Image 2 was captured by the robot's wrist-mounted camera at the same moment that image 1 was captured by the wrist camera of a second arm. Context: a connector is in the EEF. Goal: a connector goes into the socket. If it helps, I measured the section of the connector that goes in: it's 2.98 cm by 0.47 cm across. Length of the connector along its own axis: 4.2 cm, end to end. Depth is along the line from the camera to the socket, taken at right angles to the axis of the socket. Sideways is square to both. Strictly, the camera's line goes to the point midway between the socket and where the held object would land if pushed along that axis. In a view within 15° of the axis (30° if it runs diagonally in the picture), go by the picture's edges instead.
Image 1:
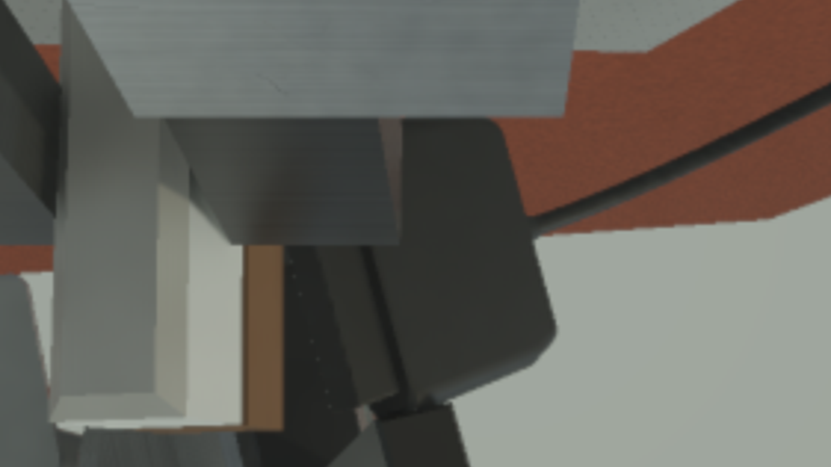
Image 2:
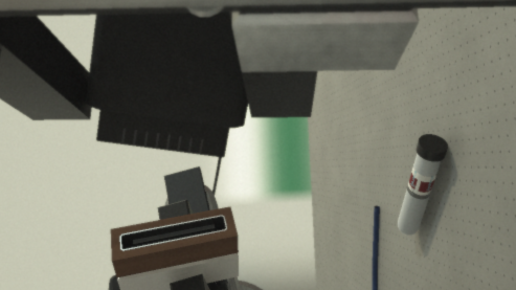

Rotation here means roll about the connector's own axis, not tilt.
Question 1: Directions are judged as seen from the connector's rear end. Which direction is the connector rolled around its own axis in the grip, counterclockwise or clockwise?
counterclockwise
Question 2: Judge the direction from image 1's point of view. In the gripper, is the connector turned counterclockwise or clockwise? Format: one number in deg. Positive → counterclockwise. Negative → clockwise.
-10
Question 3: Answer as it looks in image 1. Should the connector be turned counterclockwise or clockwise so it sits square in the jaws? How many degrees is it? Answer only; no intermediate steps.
10° counterclockwise
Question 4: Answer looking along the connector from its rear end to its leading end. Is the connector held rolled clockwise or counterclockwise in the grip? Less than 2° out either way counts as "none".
counterclockwise
